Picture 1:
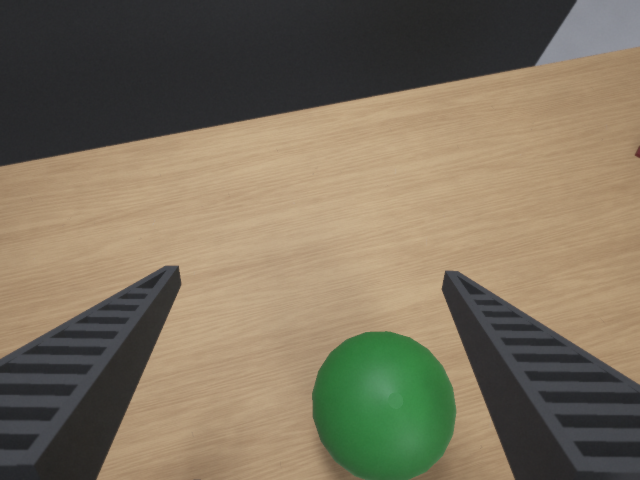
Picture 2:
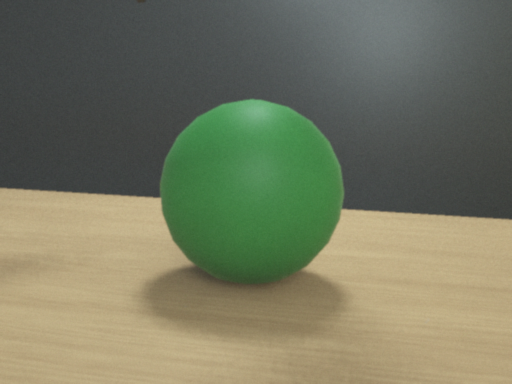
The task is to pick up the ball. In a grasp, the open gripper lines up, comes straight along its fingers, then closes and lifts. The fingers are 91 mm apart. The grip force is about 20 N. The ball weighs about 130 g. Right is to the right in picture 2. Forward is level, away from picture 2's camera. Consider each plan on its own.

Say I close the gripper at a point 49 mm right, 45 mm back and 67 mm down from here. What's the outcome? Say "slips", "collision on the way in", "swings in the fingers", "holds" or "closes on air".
collision on the way in

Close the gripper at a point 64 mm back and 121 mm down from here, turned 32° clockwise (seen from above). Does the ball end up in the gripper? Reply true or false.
false

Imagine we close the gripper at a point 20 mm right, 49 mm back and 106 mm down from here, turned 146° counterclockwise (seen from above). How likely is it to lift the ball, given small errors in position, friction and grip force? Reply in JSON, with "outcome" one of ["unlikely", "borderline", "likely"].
{"outcome": "likely"}
